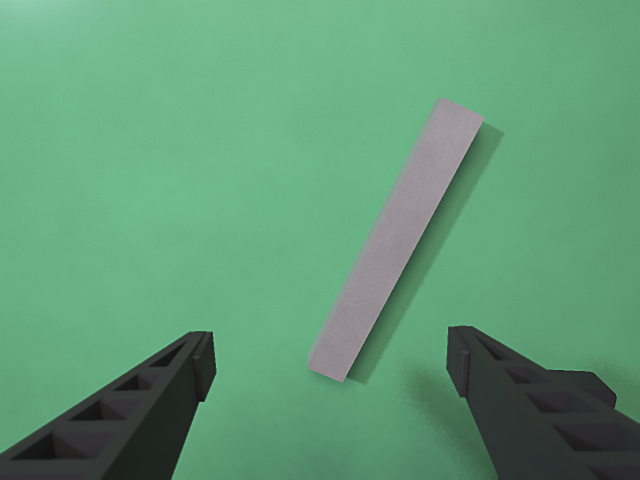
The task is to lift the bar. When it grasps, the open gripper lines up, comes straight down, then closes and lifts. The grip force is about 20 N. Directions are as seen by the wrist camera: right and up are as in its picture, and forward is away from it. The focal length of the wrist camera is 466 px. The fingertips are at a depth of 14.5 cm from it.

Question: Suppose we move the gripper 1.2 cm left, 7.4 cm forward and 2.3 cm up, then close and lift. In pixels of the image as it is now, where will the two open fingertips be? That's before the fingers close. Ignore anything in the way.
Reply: (225, 264) and (378, 261)

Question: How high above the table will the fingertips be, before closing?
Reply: 1.0 cm

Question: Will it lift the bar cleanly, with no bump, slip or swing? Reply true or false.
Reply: false

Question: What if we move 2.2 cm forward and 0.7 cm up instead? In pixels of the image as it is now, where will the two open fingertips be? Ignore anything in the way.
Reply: (229, 318) and (429, 314)

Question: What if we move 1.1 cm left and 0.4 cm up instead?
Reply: (179, 338) and (411, 333)

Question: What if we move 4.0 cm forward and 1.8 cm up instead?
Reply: (237, 282) and (419, 279)

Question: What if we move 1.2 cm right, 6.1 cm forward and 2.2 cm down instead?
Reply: (273, 369) and (436, 366)
